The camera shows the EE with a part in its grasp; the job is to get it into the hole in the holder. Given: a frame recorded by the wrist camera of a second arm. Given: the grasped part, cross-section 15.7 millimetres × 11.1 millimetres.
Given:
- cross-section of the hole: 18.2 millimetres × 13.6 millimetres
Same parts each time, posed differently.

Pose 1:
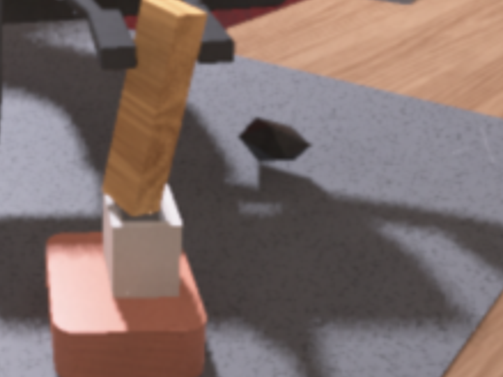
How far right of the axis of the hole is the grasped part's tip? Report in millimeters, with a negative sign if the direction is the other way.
-3.3
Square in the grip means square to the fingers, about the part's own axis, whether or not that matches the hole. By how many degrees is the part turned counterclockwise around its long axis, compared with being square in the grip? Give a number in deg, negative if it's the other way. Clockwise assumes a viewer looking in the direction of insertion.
30
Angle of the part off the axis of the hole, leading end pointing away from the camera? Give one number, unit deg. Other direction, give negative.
-2
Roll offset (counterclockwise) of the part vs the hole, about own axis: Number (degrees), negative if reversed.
30
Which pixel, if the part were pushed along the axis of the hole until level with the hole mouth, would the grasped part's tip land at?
[130, 206]
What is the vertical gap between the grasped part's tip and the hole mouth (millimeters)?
1.7

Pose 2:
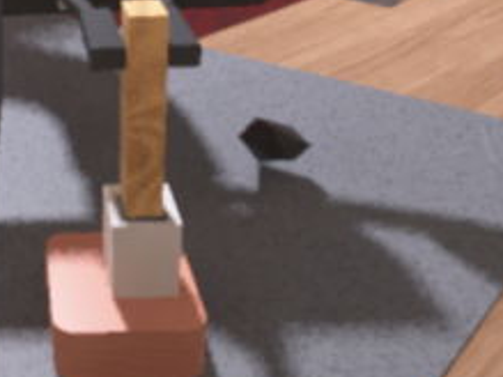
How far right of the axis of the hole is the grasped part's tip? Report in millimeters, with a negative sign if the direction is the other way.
0.0
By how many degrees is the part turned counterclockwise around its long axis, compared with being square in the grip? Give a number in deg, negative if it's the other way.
0
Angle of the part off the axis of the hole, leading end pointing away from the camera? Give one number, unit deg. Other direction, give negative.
0
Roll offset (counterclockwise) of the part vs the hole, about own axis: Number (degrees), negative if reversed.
0
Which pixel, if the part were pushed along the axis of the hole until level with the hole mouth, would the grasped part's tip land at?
[140, 204]
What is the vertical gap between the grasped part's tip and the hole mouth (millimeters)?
0.1

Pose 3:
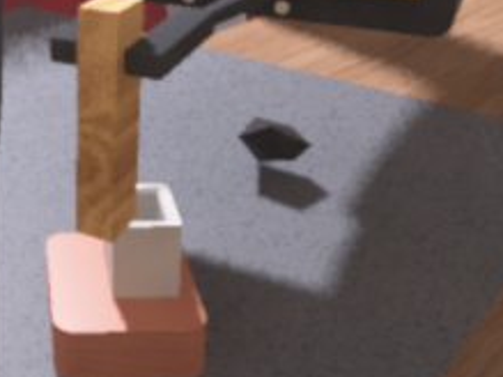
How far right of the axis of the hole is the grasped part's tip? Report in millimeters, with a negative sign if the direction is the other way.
-10.1
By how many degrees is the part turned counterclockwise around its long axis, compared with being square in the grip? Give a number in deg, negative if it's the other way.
0
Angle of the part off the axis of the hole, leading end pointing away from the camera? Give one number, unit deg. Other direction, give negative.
-2
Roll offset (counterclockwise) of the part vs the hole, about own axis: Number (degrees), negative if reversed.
-32
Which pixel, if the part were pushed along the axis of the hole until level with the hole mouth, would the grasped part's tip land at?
[106, 256]
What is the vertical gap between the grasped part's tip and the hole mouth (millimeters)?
10.1

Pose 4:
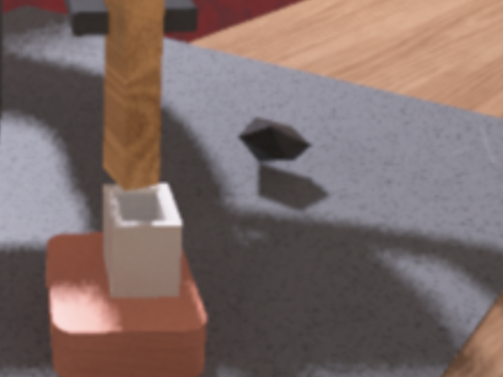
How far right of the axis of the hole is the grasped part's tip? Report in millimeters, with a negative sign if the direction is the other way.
-3.2
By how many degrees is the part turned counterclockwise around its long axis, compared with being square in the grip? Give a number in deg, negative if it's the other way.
16
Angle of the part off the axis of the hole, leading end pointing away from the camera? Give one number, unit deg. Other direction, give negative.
0
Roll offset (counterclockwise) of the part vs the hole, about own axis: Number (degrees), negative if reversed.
16
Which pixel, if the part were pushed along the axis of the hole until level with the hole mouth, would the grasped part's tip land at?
[130, 213]
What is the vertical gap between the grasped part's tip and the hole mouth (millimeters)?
12.9

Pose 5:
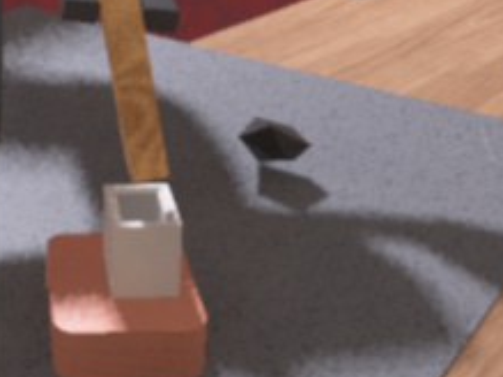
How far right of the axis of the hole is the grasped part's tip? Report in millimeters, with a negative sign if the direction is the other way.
1.8
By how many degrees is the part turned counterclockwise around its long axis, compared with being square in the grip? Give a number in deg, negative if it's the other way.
-2
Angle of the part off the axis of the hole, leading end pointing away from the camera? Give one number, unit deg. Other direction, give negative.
-4
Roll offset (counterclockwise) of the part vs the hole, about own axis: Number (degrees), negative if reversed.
-1
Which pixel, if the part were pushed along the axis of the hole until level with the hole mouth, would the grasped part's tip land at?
[146, 202]
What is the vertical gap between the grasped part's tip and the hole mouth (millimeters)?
11.8
